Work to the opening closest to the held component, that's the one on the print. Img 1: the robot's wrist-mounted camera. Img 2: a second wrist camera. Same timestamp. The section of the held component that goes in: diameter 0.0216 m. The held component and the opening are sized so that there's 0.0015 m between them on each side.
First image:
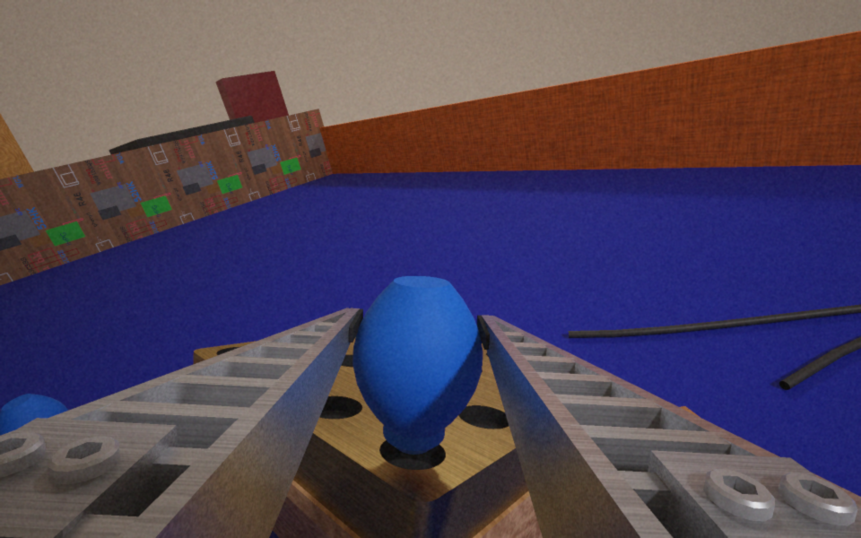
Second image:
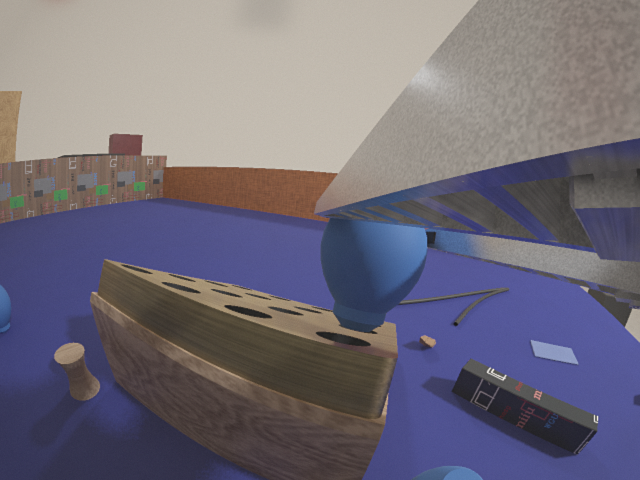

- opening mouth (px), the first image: [412, 451]
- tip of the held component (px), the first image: [413, 443]
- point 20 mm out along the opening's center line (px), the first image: [417, 398]
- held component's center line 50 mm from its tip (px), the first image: [420, 305]
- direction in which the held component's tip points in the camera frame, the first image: [-0.05, 0.98, 0.18]
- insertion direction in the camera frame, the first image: [-0.09, 0.99, 0.08]
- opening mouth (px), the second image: [343, 338]
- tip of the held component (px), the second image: [355, 327]
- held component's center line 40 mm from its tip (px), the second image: [377, 231]
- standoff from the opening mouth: 6.7 mm
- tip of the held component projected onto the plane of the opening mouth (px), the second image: [351, 342]
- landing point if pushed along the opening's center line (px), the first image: [411, 461]
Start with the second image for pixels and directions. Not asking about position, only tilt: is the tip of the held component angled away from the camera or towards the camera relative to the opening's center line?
away
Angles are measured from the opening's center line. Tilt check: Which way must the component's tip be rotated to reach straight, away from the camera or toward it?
The tip must be rotated 5.7° toward the camera.
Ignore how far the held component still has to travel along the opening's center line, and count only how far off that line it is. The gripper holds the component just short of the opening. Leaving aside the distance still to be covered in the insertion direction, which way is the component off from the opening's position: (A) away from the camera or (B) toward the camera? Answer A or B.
B
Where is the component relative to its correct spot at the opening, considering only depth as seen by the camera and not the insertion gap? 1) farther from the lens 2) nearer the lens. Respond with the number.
2
